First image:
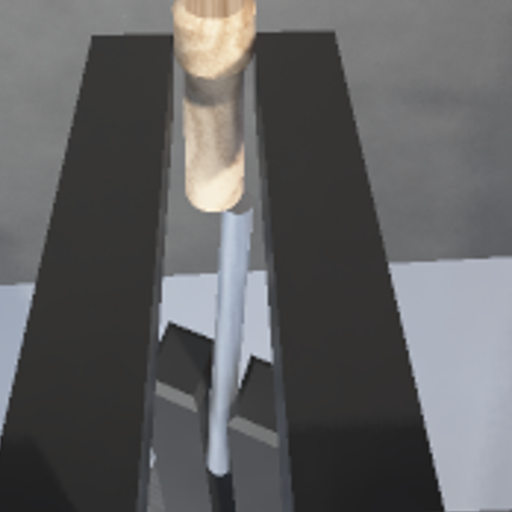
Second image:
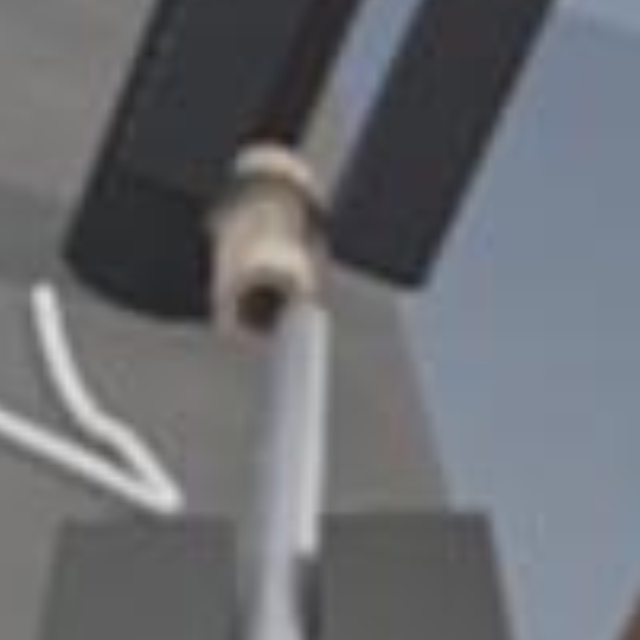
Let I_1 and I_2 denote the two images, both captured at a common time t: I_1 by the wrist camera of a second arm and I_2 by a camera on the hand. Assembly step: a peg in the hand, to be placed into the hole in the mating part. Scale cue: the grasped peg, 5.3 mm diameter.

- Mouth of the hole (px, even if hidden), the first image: (214, 189)
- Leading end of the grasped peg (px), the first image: (238, 201)
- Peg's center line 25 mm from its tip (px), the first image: (230, 301)
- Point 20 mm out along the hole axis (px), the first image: (214, 272)
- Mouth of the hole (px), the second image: (263, 309)
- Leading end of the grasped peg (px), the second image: (301, 328)
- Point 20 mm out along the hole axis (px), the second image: (262, 386)
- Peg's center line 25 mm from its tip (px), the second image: (293, 431)
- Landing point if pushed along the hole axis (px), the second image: (301, 319)
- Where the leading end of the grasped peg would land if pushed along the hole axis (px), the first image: (238, 190)

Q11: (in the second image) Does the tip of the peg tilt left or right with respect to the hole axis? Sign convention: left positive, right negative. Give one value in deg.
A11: -3

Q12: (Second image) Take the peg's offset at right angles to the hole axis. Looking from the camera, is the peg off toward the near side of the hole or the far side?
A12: Far side

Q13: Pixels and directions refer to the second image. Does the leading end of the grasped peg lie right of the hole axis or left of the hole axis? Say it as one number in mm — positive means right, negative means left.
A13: +3.9
